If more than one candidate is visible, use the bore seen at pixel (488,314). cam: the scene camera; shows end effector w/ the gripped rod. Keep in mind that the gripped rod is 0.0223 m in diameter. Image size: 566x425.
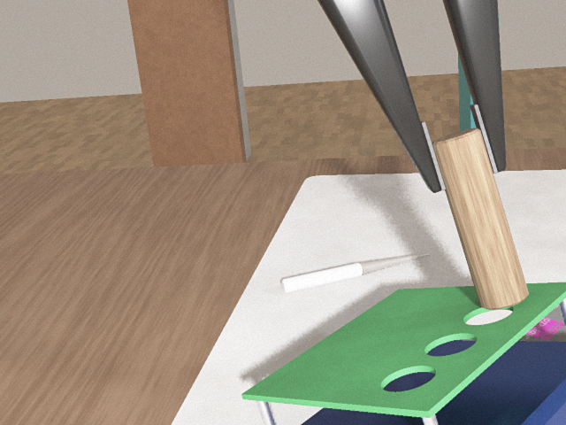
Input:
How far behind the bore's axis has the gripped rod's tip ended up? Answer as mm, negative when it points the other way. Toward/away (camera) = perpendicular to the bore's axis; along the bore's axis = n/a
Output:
+8.3

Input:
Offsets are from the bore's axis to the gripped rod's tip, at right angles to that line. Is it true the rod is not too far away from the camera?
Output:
No

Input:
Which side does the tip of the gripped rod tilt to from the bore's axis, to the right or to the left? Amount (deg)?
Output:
Right, 0.9 deg

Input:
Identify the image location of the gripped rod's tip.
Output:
[504, 301]

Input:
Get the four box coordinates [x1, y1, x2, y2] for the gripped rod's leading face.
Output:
[483, 292, 526, 309]

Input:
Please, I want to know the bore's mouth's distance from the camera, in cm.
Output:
38.4 cm

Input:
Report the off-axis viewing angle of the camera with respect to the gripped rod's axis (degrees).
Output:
72.5 deg

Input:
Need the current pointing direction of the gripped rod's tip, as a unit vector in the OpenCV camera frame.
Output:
[0.31, 0.94, 0.13]

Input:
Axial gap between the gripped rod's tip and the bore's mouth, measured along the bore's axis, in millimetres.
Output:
1.4 mm

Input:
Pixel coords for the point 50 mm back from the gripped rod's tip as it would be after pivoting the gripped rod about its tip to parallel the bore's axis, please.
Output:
[475, 197]

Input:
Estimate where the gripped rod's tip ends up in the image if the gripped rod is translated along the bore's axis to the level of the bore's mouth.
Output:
[505, 303]
